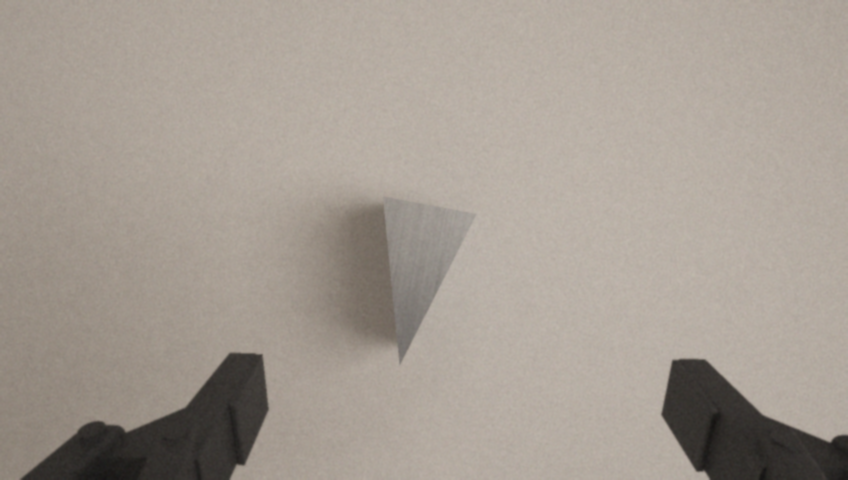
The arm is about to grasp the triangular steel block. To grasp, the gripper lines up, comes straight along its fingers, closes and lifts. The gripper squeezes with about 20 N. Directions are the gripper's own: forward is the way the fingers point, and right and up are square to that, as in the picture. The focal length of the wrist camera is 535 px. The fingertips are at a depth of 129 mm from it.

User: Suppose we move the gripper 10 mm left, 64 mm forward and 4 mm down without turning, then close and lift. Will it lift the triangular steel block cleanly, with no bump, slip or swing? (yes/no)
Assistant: no
